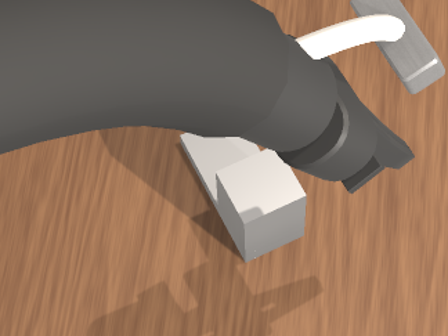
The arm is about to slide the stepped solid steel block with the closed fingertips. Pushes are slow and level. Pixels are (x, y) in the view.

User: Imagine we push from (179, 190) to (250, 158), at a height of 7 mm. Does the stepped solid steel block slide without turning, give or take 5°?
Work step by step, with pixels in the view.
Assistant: In the view, it goes mostly right.
The center of mass is at (253, 194). Projected to the push's height, it's at (253, 206).
The push's line passes above the center of mass.
Pushing right, above the center of mass, turns it clockwise.
Answer: No
